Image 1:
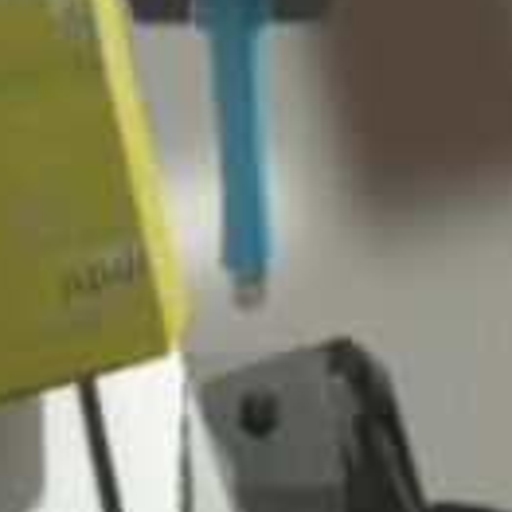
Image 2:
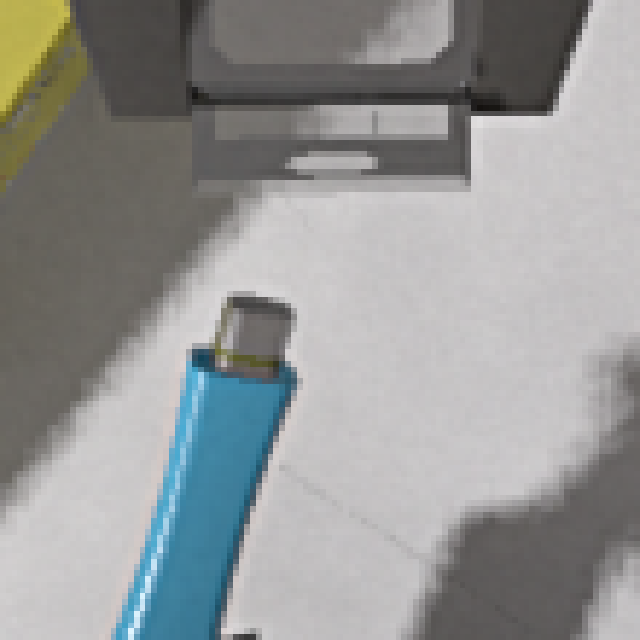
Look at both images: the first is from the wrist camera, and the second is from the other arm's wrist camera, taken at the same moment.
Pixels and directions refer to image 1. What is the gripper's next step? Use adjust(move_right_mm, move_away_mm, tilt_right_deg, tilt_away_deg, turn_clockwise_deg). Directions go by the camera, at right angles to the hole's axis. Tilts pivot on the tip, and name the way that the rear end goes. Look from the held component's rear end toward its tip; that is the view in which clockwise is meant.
adjust(0.3, -5.4, 2, -16, -13)

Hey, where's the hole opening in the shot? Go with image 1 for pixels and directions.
[257, 412]

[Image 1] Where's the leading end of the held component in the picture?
[251, 299]

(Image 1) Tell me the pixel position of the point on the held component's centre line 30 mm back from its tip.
[234, 33]

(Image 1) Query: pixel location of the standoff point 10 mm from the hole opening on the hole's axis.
[255, 341]

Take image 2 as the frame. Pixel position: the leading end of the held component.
[261, 305]

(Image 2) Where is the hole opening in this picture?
[332, 162]

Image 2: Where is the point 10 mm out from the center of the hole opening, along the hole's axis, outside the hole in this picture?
[333, 294]

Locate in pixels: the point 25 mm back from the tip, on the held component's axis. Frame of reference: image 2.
[178, 600]

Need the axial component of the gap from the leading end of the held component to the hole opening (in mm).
11 mm

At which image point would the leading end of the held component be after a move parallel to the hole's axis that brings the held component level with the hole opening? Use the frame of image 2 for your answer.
[258, 162]

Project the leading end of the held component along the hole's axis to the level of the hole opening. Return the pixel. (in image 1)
[253, 375]
